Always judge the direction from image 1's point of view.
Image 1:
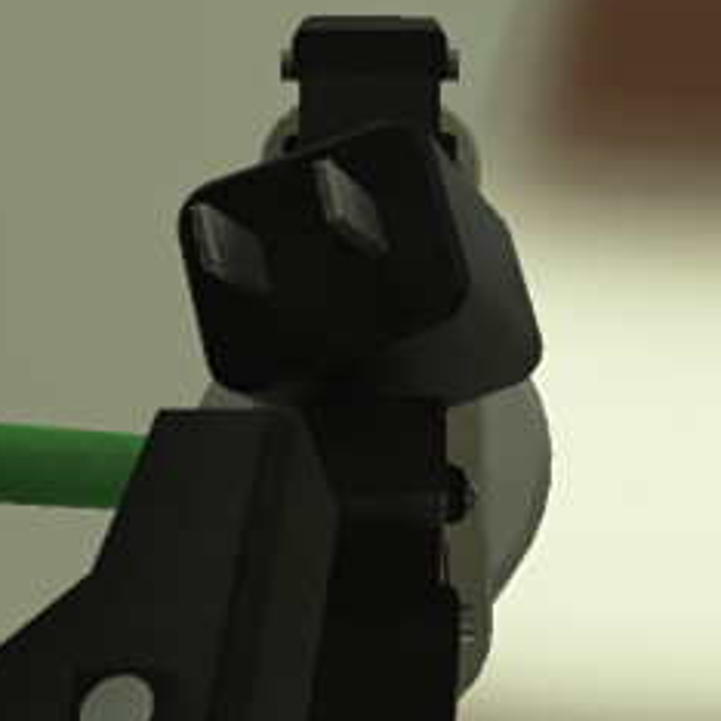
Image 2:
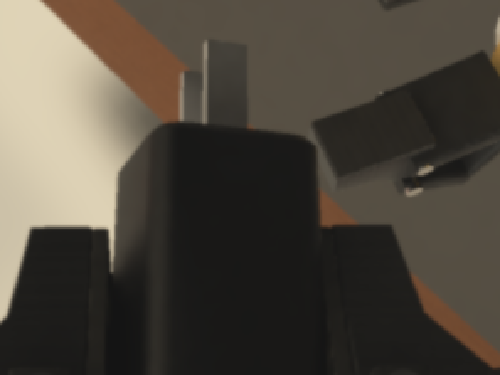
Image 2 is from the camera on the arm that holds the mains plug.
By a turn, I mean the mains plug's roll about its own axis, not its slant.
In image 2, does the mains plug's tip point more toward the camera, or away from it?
Away
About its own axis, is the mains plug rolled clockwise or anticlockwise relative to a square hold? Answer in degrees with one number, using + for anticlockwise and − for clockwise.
14
